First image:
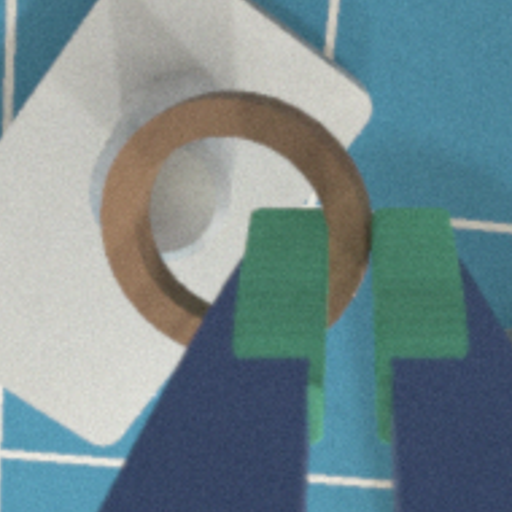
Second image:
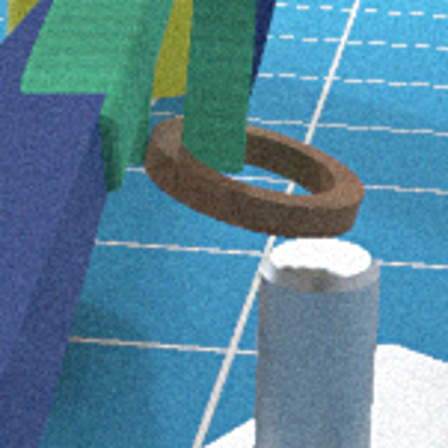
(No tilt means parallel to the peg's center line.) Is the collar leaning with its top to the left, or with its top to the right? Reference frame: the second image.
Top to the right

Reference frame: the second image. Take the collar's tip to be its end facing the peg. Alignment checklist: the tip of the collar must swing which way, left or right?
right

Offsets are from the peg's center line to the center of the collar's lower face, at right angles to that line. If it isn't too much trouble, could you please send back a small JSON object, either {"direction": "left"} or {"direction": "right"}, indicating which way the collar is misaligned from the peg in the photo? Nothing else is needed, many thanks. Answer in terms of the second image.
{"direction": "left"}
